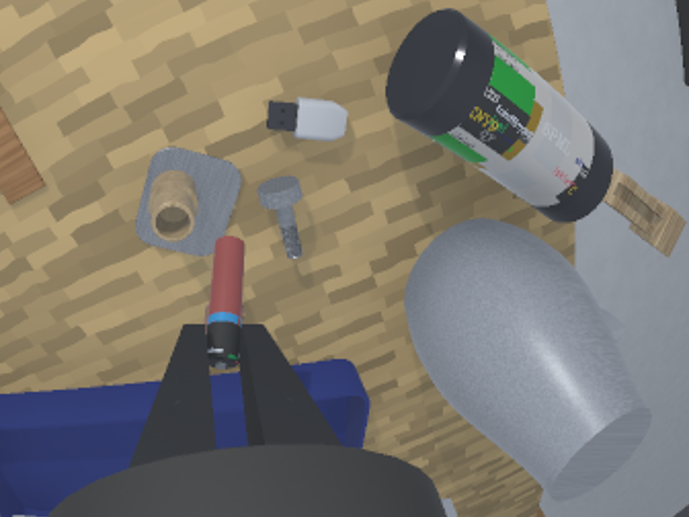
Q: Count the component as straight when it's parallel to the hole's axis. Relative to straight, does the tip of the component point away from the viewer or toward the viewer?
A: toward
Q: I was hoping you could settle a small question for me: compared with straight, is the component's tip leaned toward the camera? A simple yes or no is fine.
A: Yes
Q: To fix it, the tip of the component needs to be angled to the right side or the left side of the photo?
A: It needs to be angled to the left side.
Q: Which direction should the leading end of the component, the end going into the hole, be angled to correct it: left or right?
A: left
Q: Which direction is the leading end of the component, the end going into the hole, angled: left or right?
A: right
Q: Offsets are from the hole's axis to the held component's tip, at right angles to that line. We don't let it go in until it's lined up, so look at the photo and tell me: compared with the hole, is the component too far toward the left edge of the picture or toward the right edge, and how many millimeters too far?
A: Toward the right edge, 19.9 mm
